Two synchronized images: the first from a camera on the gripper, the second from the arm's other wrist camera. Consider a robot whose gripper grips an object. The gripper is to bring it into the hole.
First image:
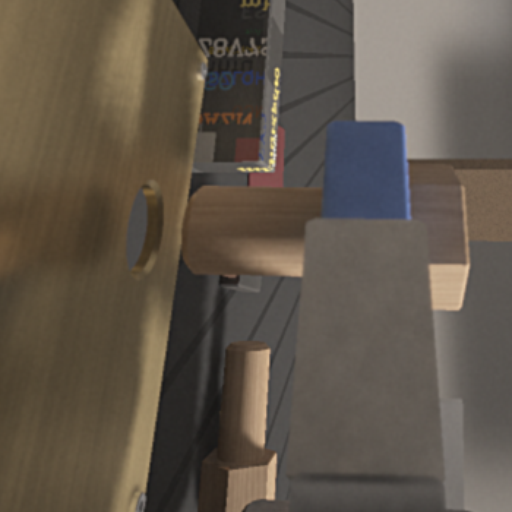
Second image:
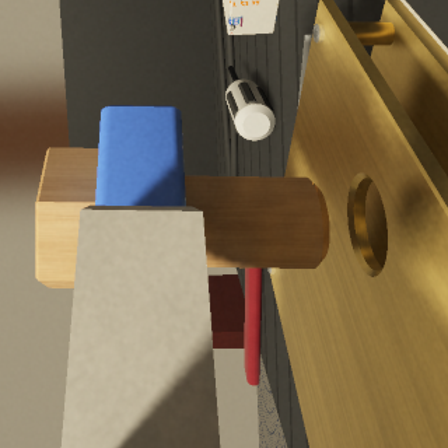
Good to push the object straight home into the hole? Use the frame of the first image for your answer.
Yes. It's lined up and straight, so push it straight in.
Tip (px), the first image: [192, 229]
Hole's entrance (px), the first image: [146, 228]
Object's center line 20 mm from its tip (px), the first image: [304, 230]
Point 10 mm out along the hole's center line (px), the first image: [202, 229]
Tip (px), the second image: [318, 222]
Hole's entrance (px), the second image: [365, 223]
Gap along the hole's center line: 8.1 mm
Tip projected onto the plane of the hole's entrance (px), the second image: [365, 222]
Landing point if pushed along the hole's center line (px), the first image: [146, 228]
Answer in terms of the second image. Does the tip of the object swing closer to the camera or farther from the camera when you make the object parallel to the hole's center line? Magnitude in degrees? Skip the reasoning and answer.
0.1° farther
